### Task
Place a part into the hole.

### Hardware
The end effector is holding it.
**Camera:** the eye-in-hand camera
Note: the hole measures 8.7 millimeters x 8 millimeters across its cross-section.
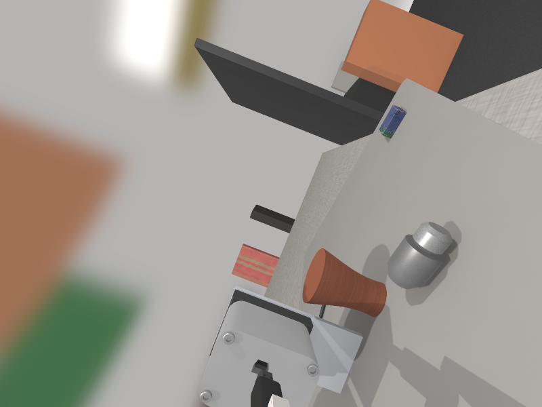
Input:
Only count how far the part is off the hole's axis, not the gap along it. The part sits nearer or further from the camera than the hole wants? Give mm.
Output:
Nearer, 2 mm.
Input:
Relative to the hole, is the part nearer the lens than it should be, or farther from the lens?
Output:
Nearer
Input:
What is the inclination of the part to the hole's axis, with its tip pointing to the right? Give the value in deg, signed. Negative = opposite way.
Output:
-3
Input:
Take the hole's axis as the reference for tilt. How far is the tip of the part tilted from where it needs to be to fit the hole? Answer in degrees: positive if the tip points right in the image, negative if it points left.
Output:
-3°
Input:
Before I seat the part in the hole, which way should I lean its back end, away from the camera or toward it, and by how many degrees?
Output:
Away from the camera, by 10 degrees.
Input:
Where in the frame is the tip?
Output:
(264, 378)
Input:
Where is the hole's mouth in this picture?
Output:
(260, 368)
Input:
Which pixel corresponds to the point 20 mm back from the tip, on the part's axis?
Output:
(266, 400)
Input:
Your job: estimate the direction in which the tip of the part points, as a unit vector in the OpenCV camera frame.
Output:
[-0.07, 0.15, 0.99]
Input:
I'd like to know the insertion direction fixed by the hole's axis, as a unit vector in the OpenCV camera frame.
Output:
[-0.01, -0.03, 1.00]
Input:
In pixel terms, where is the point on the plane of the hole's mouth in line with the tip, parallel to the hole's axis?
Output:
(264, 365)
